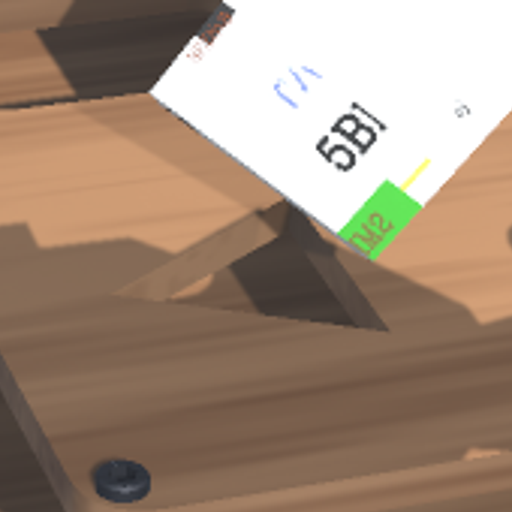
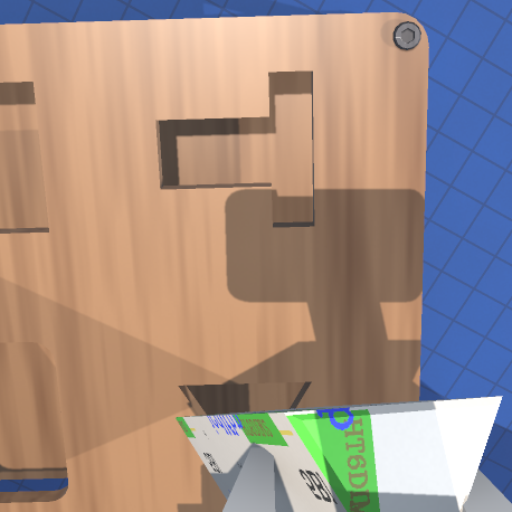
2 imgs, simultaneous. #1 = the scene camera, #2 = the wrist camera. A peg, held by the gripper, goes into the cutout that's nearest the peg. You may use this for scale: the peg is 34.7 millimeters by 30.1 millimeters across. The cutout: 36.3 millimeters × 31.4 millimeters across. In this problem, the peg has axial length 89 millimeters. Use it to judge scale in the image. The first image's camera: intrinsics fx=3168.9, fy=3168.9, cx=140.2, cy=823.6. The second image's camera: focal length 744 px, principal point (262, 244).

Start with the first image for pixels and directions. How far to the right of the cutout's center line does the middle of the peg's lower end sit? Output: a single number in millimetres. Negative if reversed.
0
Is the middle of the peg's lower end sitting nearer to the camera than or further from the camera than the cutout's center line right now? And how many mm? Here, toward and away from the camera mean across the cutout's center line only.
0 mm
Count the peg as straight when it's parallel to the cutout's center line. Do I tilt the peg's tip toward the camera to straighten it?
Yes.
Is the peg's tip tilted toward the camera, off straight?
No.
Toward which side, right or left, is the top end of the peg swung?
right
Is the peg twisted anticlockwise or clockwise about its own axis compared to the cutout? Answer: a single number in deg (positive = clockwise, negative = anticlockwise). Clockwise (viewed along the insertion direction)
+2
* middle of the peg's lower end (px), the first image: (273, 145)
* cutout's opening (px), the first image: (264, 272)
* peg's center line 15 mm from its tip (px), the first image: (343, 62)
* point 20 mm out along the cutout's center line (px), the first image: (273, 132)
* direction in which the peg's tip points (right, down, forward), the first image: [-0.55, 0.54, 0.64]
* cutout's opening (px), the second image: (246, 418)
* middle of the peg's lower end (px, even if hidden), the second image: (244, 453)
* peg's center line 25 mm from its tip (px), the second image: (274, 457)
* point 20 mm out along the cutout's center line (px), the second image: (244, 457)
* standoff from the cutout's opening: 18 mm
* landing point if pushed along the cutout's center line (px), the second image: (246, 418)
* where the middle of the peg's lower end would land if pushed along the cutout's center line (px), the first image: (265, 272)
